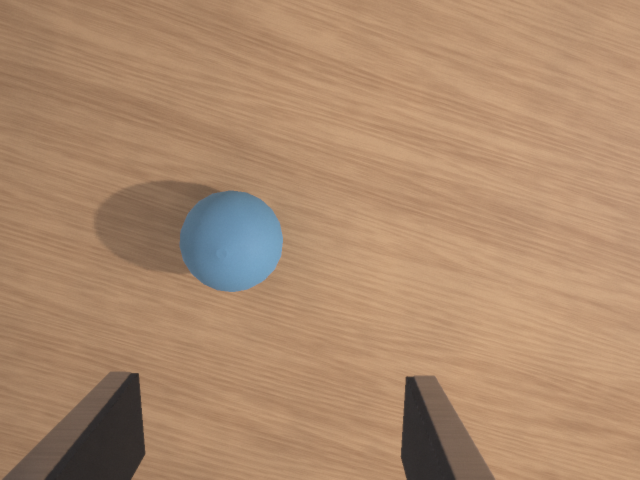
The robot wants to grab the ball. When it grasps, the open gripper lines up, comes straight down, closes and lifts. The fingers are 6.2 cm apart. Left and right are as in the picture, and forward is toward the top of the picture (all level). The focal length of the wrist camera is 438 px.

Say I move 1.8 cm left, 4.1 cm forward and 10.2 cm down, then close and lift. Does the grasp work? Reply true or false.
false

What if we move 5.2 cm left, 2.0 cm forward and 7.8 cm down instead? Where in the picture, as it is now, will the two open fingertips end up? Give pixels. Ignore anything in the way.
(85, 253) and (239, 255)
